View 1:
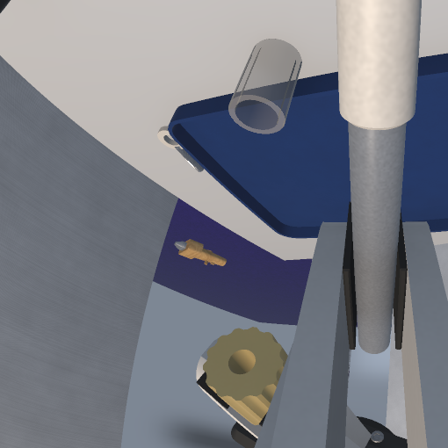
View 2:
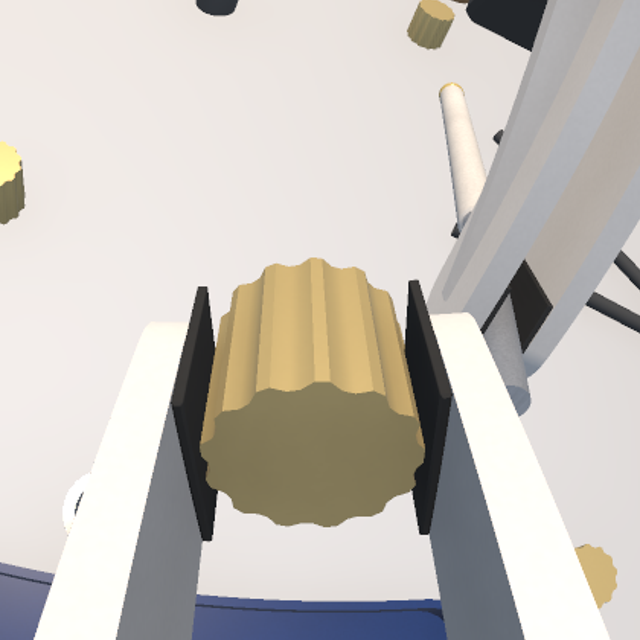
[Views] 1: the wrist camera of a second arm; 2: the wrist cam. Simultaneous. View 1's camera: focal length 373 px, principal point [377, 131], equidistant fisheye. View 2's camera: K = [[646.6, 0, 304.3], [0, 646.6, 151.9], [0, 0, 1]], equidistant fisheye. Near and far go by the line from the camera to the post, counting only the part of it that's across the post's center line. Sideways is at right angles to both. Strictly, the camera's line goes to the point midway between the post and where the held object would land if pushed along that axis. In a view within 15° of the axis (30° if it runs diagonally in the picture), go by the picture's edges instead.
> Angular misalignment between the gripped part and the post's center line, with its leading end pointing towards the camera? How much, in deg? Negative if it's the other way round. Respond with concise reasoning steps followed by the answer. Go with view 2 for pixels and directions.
If it were straight, the gripped part would be seen about 38° from end-on
It's seen about 38° from end-on
Its back end leans 38 - 38 = 0°
Answer: 0
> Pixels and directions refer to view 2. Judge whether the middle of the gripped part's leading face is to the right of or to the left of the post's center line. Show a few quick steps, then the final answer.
Leading end at [309, 334], post at [507, 403]
Gap along the axis ≈ 7.9 mm
Pushed straight on, it lands at [319, 296]
Its miss has a component of 190.5 px to the left
Scale that way ≈ 7.69 px/mm
Offset = 190.5 / 7.69 = 24.8 mm
Answer: left
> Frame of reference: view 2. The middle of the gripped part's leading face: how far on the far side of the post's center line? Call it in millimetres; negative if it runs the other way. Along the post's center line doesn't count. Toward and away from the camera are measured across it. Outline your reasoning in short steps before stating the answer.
View 2: leading end at [309, 334], post at [507, 403]
View 1: leading end at [241, 361], post at [374, 340]
Let g be the gap along the axis, d the offset away from view 2's camera, and s the offset to the right in view 2
s ≈ -24.8 mm
In view 2 it looks -10.9 mm out along the axis: 0.69 g + 0.71 d + 0.14 s = -10.9
In view 1 it looks 7.7 mm out along the axis: 0.45 g - 0.79 d + 0.41 s = 7.7
Solving: g = 7.9 mm, d = -18.1 mm
Answer: -18.1
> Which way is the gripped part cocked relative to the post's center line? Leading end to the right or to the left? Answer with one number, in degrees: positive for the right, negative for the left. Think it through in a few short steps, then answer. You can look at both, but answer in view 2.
Leading end at [309, 334]
10 mm back along its center line: [311, 393]
If it were straight, that would be at [295, 392]
The difference has a component of 16.1 px to the right
At about 9.72 px/mm, that's 16.1 / 9.72 = 1.7 mm
Its back end leans asin(1.7 / 10) = 10° that way, so its leading end points to the left
Answer: -10
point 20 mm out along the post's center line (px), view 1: [373, 373]
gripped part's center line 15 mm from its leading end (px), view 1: [264, 387]
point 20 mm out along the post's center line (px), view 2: [521, 517]
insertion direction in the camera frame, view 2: [0.16, -0.36, 0.92]
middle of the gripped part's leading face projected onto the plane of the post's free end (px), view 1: [232, 347]
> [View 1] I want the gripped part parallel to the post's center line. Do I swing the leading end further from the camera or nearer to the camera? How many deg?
nearer, 7°
